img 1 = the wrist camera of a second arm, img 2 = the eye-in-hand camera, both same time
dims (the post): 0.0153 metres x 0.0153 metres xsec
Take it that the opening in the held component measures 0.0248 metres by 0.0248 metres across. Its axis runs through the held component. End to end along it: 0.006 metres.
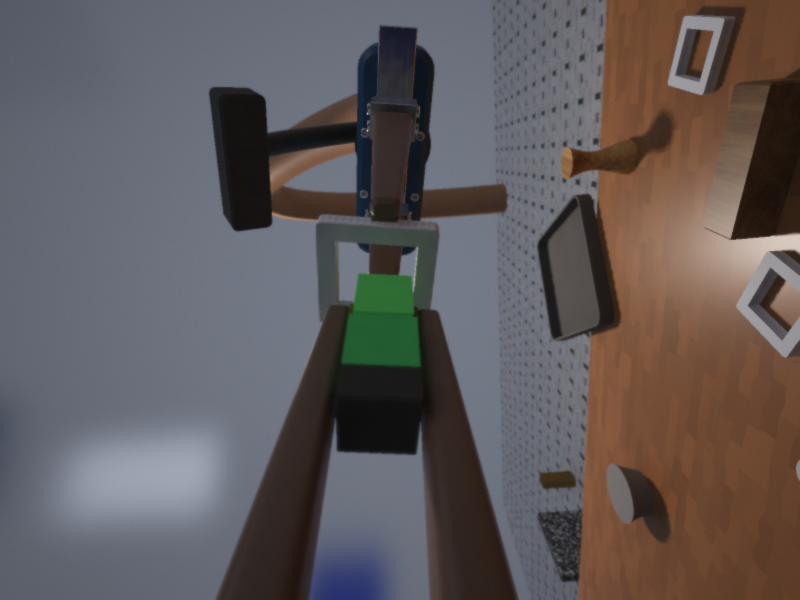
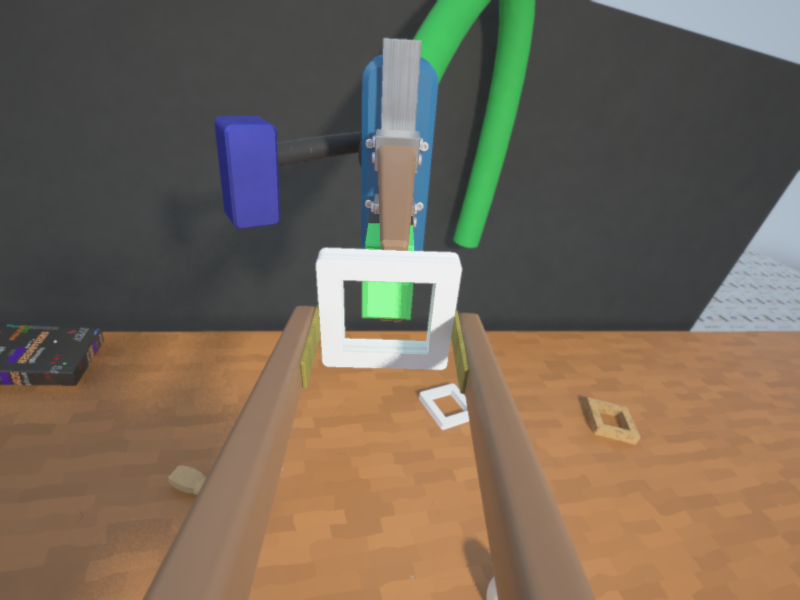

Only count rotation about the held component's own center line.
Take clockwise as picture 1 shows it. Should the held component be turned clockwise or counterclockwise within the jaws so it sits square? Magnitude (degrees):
0 degrees
